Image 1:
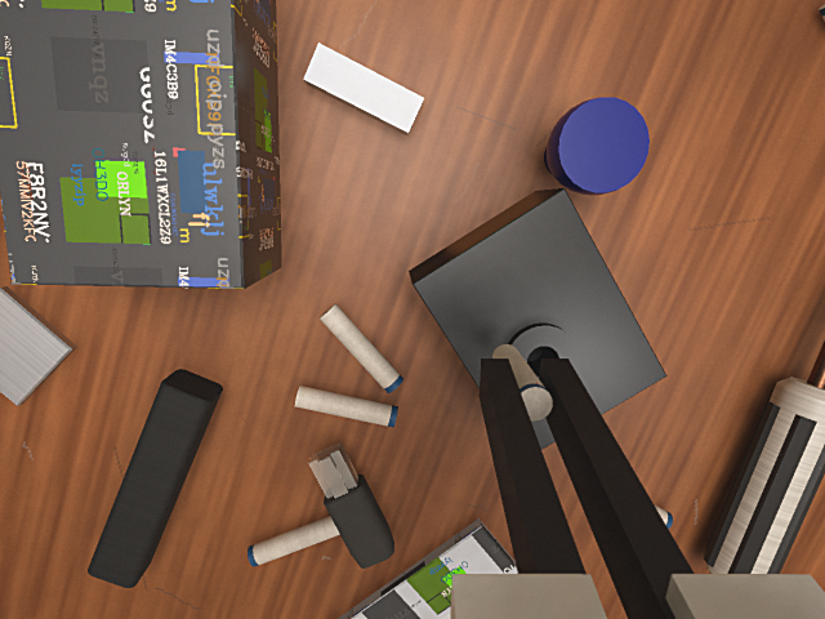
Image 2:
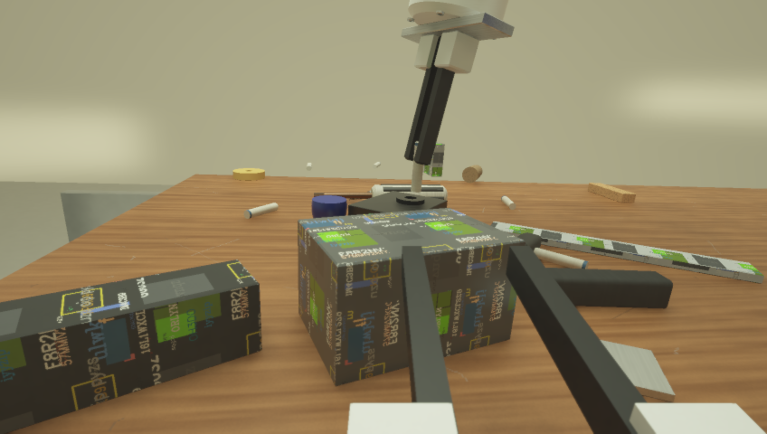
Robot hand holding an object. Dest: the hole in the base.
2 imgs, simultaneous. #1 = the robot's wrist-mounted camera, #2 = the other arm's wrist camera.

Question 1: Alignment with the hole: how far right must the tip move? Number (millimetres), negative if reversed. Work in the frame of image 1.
+12.7
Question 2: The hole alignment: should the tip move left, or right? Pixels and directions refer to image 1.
Right
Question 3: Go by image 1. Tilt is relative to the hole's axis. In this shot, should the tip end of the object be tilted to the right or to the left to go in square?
It should be tilted to the left.
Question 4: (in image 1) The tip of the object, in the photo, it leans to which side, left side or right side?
right
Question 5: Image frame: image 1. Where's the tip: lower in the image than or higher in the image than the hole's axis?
Higher
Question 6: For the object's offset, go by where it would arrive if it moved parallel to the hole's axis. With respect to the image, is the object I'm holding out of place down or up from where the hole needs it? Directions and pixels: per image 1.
up
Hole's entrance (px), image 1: (543, 362)
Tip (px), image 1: (505, 357)
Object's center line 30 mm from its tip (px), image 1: (529, 396)
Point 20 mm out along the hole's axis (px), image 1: (565, 384)
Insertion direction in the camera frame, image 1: [-0.04, -0.21, 0.98]
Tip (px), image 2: (415, 191)
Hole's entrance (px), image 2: (410, 197)
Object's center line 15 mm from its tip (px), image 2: (417, 170)
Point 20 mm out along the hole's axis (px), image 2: (412, 171)
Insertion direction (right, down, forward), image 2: [-0.05, 0.96, 0.27]
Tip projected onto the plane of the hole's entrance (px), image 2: (415, 201)
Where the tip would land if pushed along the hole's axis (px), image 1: (500, 349)
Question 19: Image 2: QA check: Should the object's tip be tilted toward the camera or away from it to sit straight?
The tip should be tilted 1.9° toward the camera.
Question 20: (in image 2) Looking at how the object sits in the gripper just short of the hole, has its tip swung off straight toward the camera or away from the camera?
Its tip has swung 1.9° away from the camera.
